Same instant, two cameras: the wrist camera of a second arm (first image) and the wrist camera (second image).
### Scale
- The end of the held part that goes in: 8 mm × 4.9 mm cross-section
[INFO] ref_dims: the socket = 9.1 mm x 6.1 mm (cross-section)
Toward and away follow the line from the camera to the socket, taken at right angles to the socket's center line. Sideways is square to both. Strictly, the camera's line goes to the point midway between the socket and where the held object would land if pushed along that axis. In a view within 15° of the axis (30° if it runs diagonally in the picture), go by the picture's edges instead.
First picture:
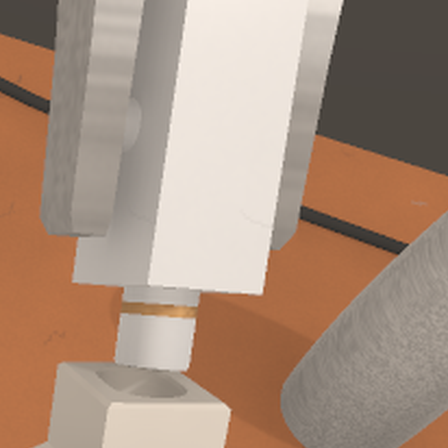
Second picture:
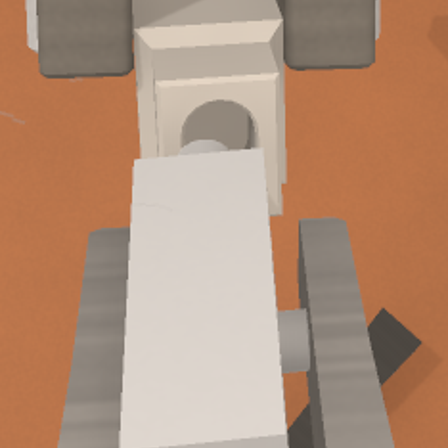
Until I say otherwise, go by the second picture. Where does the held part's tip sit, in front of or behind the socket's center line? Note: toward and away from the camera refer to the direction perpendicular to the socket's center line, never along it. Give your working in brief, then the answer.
The second picture: tip at [206, 175], socket at [220, 152]
The first picture: tip at [150, 366], socket at [140, 381]
Let g be the gap along the axis, d the offset away from the second picture's camera, and s the offset to the right in the second picture
s ≈ -1.5 mm
In the second picture it looks 1.7 mm out along the axis: 0.43 g + 0.9 d + 0.01 s = 1.7
In the first picture it looks 1.4 mm out along the axis: 0.97 g + 0.22 d - 0.13 s = 1.4
Solving: g = 0.9 mm, d = 1.5 mm
Final answer: Behind
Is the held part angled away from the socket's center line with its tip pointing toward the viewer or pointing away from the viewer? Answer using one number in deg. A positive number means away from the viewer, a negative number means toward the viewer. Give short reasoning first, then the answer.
If it were straight, the held part would be seen about 27° from end-on
It's seen about 38° from end-on
Its back end leans 38 - 27 = 11° away from the viewer, so its tip points toward the viewer
Final answer: -11
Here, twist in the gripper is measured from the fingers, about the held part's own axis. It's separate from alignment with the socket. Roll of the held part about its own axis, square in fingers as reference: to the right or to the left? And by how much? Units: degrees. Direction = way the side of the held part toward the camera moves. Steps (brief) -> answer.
Across its tip, its midline runs from [178, 177] to [233, 172]
Square in the fingers, that would run from [178, 176] to [234, 174]
So it's rolled about 4° to the left
Final answer: Left, 4°
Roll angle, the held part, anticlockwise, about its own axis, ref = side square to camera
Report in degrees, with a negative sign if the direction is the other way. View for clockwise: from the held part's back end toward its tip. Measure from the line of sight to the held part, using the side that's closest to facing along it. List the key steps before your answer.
Across its tip, its midline runs from [178, 177] to [233, 172]
Square to the camera, that would run from [178, 176] to [234, 174]
So it's rolled about 4° anticlockwise
Final answer: +4
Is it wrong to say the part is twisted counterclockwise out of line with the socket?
No
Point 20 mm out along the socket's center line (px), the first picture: [178, 147]
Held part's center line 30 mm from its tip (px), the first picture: [200, 14]
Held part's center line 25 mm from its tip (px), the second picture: [211, 398]
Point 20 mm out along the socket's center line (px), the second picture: [243, 270]
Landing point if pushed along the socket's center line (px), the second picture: [205, 170]
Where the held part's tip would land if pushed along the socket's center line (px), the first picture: [148, 376]
